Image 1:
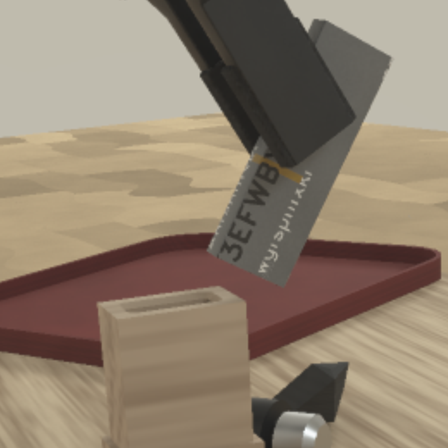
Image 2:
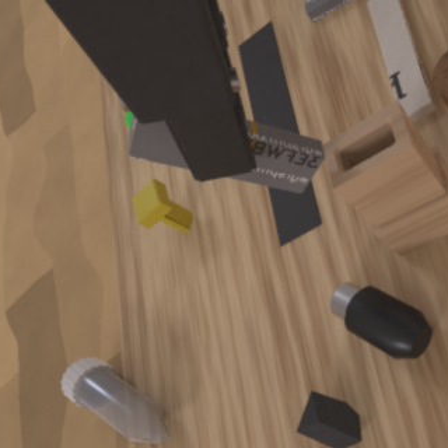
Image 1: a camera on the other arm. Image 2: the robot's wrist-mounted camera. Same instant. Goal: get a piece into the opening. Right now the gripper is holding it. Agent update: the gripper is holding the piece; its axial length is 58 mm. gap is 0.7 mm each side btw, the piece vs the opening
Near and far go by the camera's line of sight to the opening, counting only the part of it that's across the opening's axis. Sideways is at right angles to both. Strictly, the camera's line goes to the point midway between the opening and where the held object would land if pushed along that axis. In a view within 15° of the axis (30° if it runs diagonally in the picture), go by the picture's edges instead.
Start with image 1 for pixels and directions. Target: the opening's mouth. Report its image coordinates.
(170, 301)
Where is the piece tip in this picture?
(245, 269)
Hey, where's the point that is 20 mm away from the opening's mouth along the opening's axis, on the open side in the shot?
(163, 216)
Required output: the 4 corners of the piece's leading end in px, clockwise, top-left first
(206, 250), (273, 281), (284, 288), (216, 257)
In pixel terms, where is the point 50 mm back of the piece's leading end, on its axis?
(338, 70)
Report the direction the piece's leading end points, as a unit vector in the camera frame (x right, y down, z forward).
[-0.42, 0.88, 0.24]
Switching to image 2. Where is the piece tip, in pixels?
(310, 167)
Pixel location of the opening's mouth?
(364, 145)
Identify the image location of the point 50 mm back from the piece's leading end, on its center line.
(161, 131)
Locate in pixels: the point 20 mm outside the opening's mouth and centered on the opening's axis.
(334, 110)
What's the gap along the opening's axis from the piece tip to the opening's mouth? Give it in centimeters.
0.50 cm
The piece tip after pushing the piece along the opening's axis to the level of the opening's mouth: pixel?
(318, 174)
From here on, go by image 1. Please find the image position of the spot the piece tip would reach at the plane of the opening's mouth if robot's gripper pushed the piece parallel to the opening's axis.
(246, 290)
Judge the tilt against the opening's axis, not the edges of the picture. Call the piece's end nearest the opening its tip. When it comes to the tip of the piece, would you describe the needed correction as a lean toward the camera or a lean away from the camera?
Away
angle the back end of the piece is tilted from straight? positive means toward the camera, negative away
-7°
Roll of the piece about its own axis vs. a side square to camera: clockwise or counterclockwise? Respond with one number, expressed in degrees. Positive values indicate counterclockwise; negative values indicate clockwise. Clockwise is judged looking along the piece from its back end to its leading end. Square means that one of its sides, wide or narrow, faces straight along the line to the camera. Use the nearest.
+22
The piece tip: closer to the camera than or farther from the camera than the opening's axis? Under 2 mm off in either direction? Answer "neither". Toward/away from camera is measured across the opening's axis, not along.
farther
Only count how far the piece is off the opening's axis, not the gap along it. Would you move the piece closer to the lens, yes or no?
Yes
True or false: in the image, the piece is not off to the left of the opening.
True
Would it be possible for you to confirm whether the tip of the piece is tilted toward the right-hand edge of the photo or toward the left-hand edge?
It is tilted toward the left-hand edge.
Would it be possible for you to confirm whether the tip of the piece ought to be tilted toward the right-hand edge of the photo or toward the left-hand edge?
It ought to be tilted toward the right-hand edge.
